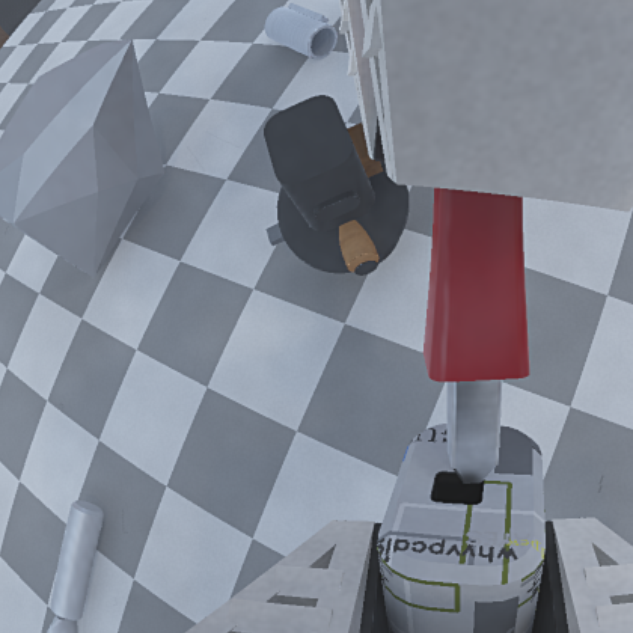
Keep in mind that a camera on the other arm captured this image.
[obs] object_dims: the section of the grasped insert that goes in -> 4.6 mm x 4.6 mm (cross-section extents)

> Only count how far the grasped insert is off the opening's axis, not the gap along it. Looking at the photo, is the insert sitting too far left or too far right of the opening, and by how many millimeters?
Too far right, 1 mm
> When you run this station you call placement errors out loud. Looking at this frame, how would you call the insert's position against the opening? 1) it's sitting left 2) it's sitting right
2
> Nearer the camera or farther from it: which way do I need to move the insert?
Nearer the camera.
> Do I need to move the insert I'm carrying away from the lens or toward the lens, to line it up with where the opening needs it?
I need to move it toward the lens.
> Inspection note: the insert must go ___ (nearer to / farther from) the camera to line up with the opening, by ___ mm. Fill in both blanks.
Nearer to, 1 mm
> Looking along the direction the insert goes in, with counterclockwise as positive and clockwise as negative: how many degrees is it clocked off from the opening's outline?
14°
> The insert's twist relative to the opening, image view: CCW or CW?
CCW
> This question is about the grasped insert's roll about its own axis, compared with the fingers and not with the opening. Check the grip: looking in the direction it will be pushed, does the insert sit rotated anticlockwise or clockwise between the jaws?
It sits rotated clockwise between the jaws.
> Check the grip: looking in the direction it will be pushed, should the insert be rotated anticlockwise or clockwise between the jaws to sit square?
It should be rotated anticlockwise between the jaws.
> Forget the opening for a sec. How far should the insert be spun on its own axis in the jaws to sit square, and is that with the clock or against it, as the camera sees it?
6 degrees against the clock
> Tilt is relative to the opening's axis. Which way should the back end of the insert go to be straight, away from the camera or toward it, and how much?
Toward the camera, 4 degrees.
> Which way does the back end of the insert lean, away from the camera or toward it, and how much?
Away from the camera, 4 degrees.
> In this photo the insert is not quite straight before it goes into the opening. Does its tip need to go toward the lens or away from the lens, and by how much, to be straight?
Away from the lens, 4°
